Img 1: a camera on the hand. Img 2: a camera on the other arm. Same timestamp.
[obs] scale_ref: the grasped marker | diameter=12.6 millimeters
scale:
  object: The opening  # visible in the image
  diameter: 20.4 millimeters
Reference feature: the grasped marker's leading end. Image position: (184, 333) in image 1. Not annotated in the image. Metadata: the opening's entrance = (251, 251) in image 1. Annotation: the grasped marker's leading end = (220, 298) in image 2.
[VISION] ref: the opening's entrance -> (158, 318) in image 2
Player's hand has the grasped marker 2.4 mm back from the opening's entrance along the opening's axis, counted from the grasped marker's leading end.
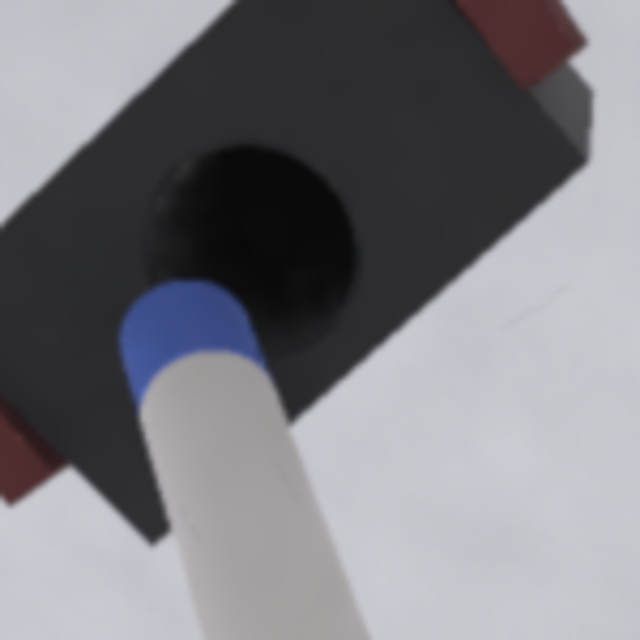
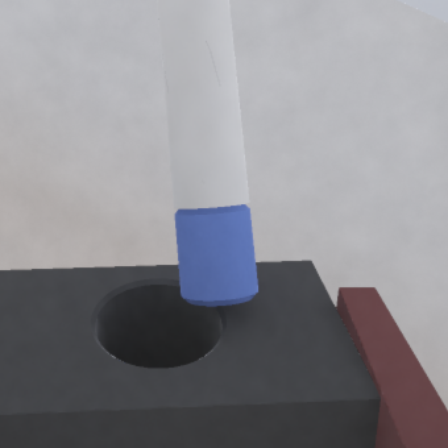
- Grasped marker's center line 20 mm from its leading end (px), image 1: (219, 439)
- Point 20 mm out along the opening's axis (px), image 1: (214, 293)
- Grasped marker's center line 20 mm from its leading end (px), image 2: (208, 174)
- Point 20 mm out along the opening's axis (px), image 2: (158, 206)
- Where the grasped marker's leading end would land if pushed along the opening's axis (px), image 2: (219, 311)
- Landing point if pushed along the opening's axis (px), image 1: (189, 328)
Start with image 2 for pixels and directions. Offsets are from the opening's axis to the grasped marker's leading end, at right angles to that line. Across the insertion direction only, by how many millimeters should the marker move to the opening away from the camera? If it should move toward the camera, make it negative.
-2.4 mm
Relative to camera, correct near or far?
Near
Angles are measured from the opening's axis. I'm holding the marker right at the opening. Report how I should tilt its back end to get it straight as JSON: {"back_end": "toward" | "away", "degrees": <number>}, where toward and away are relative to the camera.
{"back_end": "toward", "degrees": 25}
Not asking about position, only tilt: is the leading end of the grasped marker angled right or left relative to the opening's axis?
Right
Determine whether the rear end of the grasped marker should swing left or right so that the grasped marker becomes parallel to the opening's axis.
Right
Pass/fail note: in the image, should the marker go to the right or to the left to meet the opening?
To the left
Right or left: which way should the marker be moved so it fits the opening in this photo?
left
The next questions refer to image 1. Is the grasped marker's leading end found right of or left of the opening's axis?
Left
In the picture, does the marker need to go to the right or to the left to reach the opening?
It needs to go to the right.
